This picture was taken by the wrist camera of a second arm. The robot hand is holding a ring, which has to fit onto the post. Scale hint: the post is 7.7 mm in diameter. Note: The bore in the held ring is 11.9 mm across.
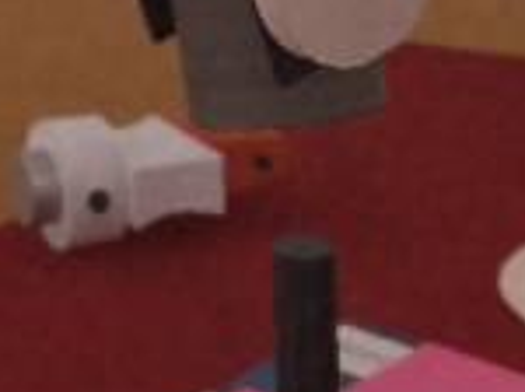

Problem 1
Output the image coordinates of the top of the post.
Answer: (303, 246)

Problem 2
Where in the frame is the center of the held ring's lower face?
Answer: (287, 112)

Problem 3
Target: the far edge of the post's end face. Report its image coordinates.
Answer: (303, 234)

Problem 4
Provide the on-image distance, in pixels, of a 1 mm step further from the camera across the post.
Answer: 3.1

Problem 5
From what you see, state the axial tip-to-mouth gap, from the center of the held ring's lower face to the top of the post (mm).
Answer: 17 mm

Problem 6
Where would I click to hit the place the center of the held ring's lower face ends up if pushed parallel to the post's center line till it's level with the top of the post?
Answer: (291, 249)

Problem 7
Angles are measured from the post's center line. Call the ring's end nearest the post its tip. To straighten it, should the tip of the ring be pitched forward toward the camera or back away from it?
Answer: The tip should be pitched back away from the camera.

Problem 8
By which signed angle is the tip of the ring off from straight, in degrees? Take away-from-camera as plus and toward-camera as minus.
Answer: -9°

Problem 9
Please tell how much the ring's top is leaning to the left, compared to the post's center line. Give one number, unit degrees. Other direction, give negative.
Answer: 7

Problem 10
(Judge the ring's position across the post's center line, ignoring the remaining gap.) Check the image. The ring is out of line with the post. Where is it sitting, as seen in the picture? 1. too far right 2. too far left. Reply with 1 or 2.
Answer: 2

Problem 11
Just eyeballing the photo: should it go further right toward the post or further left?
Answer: It should go further right.

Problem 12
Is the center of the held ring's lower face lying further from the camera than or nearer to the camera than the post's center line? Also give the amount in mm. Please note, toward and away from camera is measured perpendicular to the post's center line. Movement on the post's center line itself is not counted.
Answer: nearer, 1 mm
